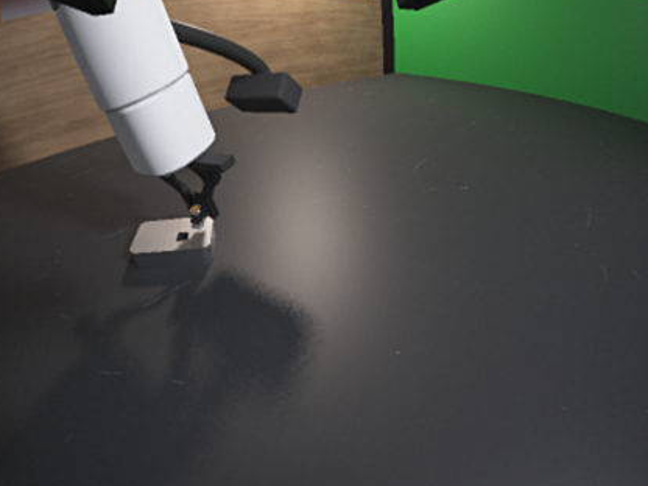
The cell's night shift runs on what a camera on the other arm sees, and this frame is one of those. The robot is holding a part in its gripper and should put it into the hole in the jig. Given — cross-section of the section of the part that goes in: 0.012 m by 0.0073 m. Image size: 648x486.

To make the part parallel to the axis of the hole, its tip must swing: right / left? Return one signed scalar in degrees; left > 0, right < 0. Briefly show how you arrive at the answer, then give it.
Tip at (197, 227)
10 mm back along its center line: (200, 214)
If it were straight, that would be at (195, 215)
The difference has a component of 4.9 px right
At about 1.37 px/mm, that's 4.9 / 1.37 = 3.6 mm
Its top leans asin(3.6 / 10) = 21° that way, so its tip points left
Answer: -21

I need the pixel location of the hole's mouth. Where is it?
(182, 236)

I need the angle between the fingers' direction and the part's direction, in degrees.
37

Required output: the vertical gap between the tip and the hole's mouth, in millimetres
4.8

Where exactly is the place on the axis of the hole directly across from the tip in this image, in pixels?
(181, 230)

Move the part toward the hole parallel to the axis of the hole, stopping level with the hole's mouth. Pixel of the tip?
(198, 232)
